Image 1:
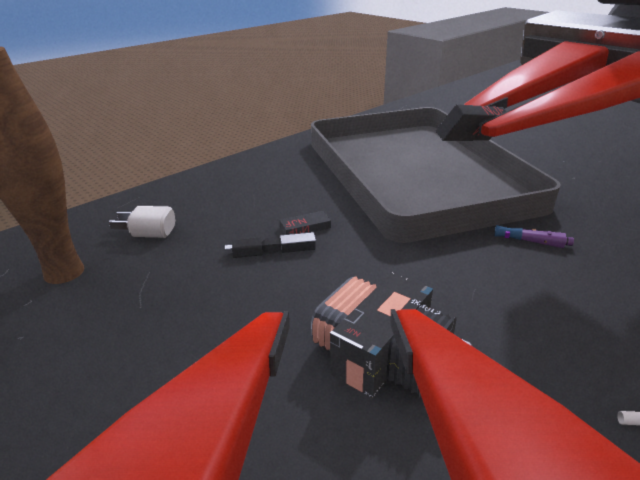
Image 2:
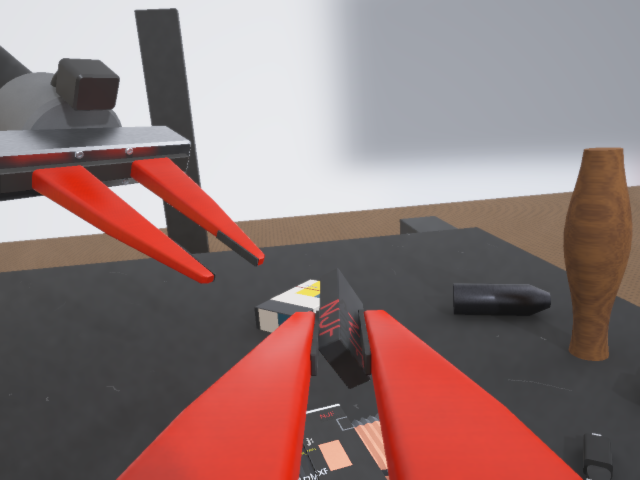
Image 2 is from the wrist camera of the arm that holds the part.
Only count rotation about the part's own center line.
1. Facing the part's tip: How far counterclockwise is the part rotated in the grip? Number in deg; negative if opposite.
-29

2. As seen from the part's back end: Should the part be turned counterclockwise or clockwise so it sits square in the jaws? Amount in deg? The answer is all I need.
29 deg clockwise

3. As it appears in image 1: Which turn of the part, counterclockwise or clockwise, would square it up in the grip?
counterclockwise

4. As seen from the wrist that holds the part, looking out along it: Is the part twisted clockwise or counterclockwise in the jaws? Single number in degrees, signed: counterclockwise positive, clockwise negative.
29
